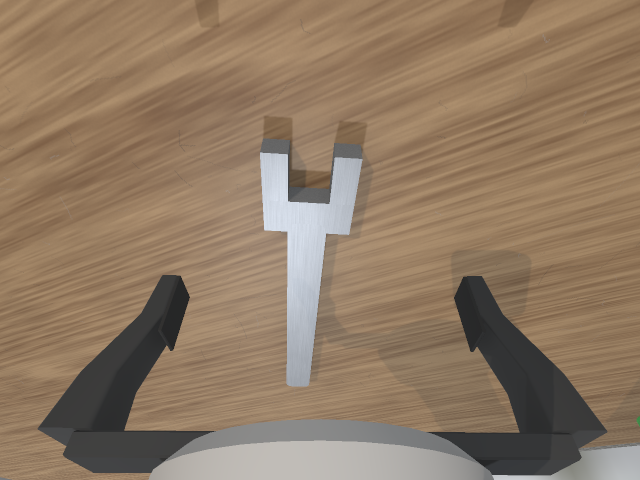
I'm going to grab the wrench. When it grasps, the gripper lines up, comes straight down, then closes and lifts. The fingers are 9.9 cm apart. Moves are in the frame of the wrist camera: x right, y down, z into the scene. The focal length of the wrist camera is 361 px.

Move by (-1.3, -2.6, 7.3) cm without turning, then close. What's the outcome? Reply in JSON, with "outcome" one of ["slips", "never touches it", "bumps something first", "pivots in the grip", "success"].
{"outcome": "pivots in the grip"}
